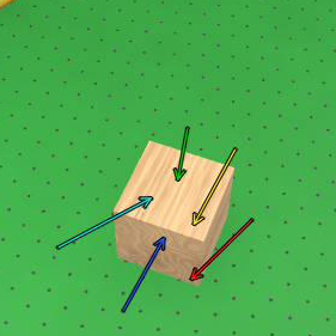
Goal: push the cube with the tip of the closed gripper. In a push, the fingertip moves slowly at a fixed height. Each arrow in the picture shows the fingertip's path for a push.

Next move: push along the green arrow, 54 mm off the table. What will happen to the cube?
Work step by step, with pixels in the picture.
The push goes from [187, 128] to [177, 179].
In the picture, it goes mostly down.
The center of mass is at [174, 213]. Projected to the push's height, it's at [175, 194].
The push's line passes through the center of mass.
Pushing down, through the center of mass, slides it with almost no turn.
Answer: It slides along with almost no turn.
